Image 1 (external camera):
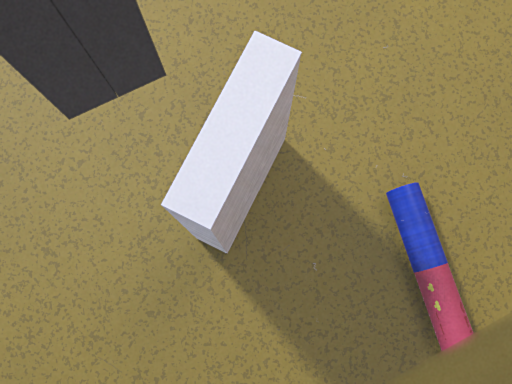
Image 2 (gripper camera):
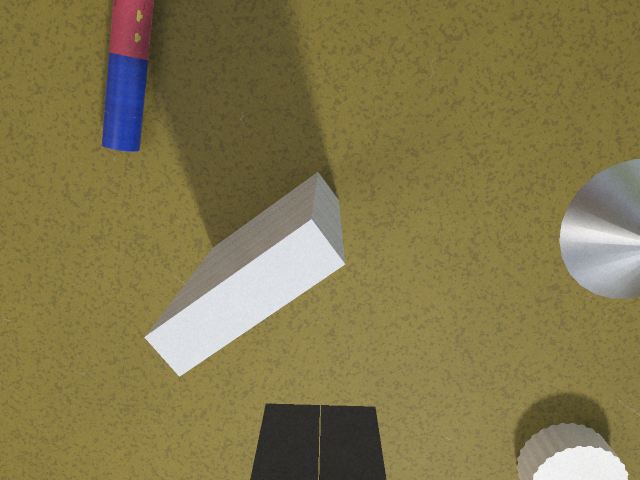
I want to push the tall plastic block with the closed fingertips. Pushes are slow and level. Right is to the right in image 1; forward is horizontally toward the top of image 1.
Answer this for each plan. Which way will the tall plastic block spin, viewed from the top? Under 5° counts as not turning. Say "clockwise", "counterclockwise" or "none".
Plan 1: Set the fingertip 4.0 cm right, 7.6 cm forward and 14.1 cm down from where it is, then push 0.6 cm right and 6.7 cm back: clockwise
